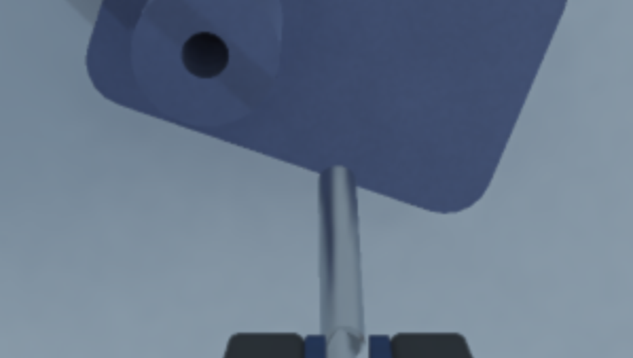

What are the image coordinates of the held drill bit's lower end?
[336, 180]

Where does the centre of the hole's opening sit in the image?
[205, 55]

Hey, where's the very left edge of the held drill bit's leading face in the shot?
[317, 178]

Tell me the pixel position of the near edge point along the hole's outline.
[206, 32]

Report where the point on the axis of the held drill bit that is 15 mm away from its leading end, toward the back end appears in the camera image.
[340, 274]

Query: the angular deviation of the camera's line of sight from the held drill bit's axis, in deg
33

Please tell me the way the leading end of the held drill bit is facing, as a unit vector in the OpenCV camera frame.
[-0.01, -0.53, 0.85]

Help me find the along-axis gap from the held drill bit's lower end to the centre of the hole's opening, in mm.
3.8

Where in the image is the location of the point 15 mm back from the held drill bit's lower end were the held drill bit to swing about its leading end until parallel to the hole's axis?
[339, 239]

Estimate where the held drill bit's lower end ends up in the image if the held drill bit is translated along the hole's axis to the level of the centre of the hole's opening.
[336, 167]

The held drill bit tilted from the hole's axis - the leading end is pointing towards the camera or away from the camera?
towards

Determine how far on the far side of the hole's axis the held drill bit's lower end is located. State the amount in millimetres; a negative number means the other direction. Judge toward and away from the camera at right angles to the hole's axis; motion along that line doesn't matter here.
10.1

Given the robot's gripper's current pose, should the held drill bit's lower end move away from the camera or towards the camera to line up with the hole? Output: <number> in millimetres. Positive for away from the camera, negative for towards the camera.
-10.1

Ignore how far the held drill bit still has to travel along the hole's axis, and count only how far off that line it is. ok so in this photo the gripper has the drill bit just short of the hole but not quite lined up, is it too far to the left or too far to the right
too far to the right

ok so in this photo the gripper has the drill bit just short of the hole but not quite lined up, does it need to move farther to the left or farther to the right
farther to the left

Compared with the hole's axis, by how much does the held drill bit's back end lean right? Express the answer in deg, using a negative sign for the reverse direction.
2
